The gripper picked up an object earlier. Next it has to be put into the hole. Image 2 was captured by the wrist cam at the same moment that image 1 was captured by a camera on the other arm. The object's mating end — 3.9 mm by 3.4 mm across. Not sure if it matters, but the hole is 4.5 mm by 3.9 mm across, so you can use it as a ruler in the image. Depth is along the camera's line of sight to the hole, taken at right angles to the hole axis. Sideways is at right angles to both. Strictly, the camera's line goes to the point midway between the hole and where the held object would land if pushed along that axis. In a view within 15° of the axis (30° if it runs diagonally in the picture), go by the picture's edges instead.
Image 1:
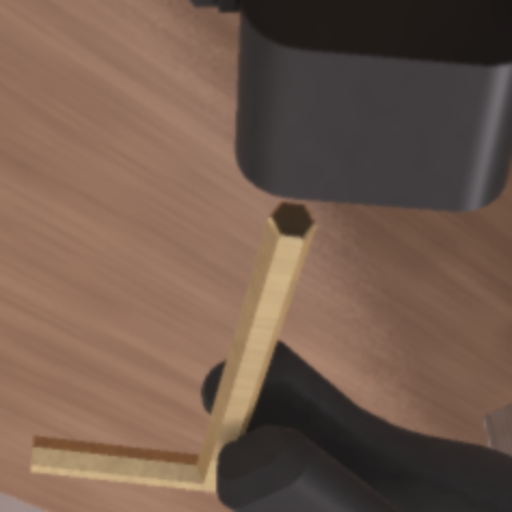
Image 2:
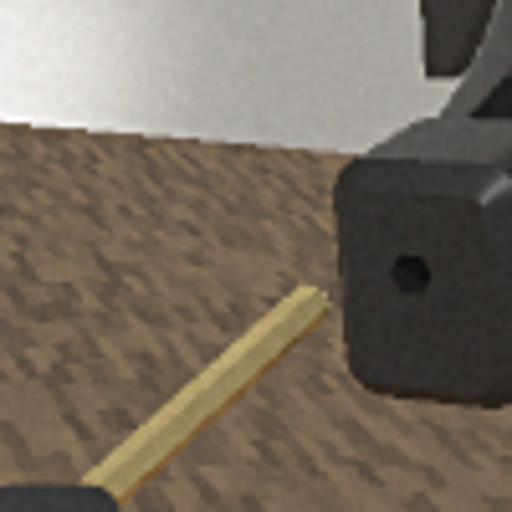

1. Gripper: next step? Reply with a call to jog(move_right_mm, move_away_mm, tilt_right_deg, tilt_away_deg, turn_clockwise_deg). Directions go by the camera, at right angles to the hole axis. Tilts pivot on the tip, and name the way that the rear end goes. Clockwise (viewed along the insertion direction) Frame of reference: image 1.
jog(4.4, 1.2, 7, -10, 0)
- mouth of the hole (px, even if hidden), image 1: (362,116)
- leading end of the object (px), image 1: (292,220)
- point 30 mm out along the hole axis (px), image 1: (330,359)
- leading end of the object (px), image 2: (313,301)
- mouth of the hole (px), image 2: (411,274)
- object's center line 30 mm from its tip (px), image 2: (117,478)
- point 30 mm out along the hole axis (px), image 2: (251,393)
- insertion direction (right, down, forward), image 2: [0.58, -0.45, 0.68]
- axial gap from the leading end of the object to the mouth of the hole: 10.8 mm
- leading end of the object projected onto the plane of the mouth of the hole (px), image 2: (368,262)
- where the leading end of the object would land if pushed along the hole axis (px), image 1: (301,121)
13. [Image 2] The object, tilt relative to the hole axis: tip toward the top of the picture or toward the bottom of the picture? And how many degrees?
up, 5°
